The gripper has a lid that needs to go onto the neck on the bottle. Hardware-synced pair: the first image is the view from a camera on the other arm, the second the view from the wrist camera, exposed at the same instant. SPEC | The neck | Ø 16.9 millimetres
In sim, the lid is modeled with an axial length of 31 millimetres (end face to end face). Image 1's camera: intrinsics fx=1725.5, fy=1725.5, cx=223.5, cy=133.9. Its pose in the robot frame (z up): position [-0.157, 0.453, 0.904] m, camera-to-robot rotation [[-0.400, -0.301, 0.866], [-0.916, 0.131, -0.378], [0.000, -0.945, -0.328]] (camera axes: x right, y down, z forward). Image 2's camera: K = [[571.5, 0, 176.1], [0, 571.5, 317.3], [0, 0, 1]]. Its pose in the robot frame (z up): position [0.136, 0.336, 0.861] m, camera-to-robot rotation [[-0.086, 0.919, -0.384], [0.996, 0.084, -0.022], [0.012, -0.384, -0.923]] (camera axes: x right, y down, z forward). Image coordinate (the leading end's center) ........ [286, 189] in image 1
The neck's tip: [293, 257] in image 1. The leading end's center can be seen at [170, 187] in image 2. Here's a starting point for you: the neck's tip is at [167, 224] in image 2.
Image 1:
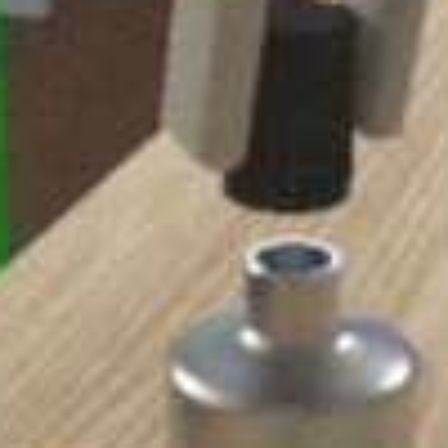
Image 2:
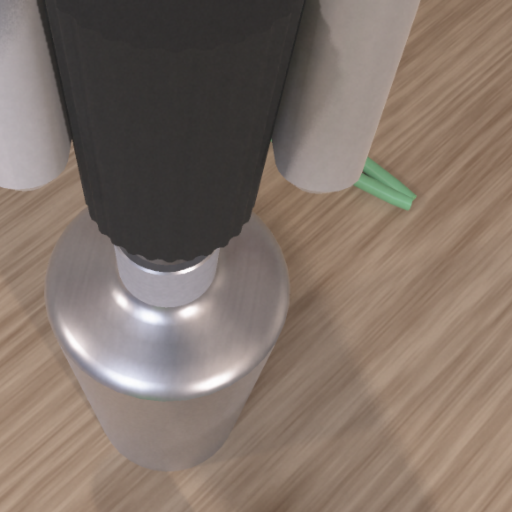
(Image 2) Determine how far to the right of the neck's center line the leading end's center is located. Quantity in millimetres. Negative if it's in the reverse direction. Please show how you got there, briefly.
Leading end at [170, 187], neck at [167, 224]
Gap along the axis ≈ 12.0 mm
Pushed straight on, it lands at [170, 235]
Its miss has a component of 3.1 px to the right
Scale that way ≈ 6.63 px/mm
Offset = 3.1 / 6.63 = 0.5 mm
Final answer: 0.5

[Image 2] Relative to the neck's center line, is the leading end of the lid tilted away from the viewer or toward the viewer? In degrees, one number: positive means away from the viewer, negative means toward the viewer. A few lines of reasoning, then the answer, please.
Leading end at [170, 187]
20 mm back along its center line: [172, 63]
If it were straight, that would be at [170, 66]
The difference has a component of 3.2 px away from the viewer
At about 7.64 px/mm, that's 3.2 / 7.64 = 0.4 mm
Its rear end leans asin(0.4 / 20) = 1° that way, so its leading end points toward the viewer
Final answer: -1

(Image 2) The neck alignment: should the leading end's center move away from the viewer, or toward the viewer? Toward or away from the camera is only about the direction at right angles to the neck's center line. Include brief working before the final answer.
Image 2: leading end at [170, 187], neck at [167, 224]
Image 1: leading end at [286, 189], neck at [293, 257]
Let g be the gap along the axis, d the offset away from image 2's camera, and s the offset to the right in image 2
s ≈ 0.5 mm
In image 2 it looks 4.8 mm out along the axis: 0.53 g + 0.85 d = 4.8
In image 1 it looks 11.6 mm out along the axis: 0.92 g - 0.34 d - 0.21 s = 11.6
Solving: g = 12.0 mm, d = -1.9 mm
Final answer: away

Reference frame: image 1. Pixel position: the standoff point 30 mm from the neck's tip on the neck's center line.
[296, 91]

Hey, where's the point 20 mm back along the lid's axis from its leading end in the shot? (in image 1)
[288, 78]

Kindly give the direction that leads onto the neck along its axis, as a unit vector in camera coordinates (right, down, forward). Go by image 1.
[0.00, 0.94, 0.33]

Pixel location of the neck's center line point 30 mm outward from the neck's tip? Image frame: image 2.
[166, 68]

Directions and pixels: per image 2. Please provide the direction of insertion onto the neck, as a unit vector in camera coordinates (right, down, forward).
[-0.01, 0.38, 0.92]

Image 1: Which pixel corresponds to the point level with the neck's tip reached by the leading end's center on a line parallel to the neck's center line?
[286, 254]
